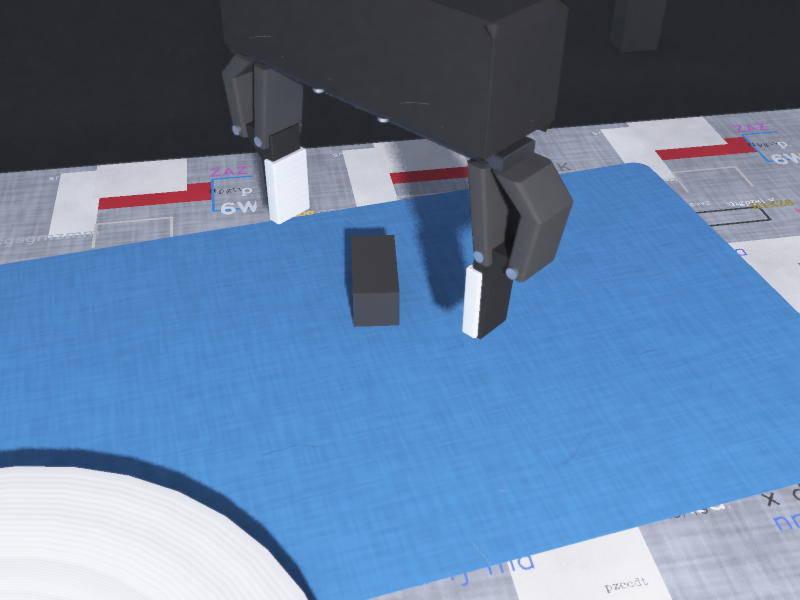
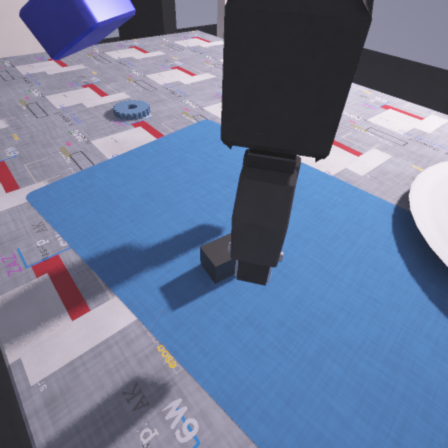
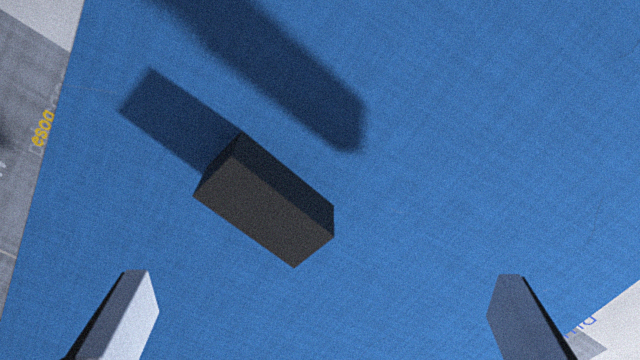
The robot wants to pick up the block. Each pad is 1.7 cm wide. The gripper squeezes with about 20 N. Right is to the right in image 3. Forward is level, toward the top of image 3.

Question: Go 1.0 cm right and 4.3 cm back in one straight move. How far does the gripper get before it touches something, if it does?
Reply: All the way
